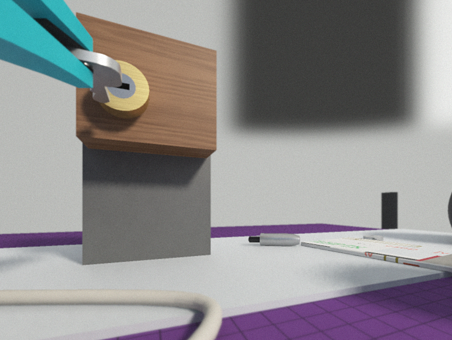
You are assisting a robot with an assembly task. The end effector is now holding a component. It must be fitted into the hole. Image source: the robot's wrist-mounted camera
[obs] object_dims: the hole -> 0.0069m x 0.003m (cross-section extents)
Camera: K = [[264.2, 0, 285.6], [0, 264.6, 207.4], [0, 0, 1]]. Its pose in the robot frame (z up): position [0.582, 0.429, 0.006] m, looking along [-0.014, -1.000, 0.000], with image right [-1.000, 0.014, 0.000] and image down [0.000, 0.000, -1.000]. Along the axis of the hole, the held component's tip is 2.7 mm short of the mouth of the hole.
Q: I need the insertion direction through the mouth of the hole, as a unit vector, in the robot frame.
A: [0.45, -0.89, 0.00]

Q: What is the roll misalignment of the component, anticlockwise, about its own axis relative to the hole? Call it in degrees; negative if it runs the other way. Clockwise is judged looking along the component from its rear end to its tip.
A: 0

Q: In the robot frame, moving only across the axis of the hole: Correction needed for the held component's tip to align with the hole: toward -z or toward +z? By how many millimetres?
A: +z, 9.4 mm
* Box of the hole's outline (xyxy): [112, 80, 129, 90]
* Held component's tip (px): [102, 100]
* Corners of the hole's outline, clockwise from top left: [112, 80], [129, 84], [129, 90], [112, 87]
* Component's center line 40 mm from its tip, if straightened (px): [84, 56]
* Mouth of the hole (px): [121, 85]

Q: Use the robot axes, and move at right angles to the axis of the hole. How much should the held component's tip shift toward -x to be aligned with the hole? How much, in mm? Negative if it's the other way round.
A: 6.3

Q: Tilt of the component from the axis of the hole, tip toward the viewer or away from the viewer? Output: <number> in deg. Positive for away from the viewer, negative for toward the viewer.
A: 0

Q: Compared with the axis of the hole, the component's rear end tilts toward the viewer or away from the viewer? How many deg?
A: 0 degrees

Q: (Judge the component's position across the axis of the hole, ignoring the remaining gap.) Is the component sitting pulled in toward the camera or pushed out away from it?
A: Pulled in toward the camera, 7.2 mm.

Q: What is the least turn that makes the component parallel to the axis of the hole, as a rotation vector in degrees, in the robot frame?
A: [0, 0, 0]

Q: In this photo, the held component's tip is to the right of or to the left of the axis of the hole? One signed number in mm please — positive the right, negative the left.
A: -9.3
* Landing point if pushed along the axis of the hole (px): [103, 102]
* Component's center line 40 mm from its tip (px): [84, 56]
